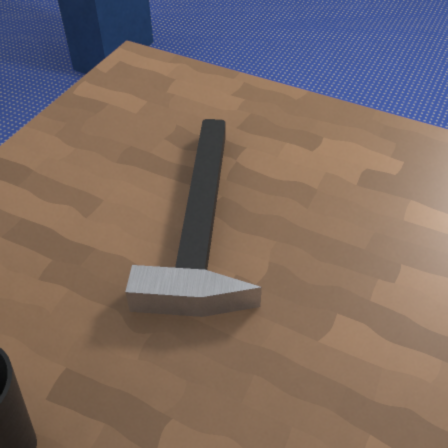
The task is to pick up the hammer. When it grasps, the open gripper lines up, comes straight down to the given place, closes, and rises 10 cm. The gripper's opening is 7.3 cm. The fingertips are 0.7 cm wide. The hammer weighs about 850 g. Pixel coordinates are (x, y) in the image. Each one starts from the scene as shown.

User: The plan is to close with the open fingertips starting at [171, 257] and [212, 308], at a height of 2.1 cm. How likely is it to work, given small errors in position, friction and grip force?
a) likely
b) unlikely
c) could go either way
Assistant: b

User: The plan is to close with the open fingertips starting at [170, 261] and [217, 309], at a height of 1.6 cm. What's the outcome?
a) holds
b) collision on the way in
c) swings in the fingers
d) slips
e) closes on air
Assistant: d
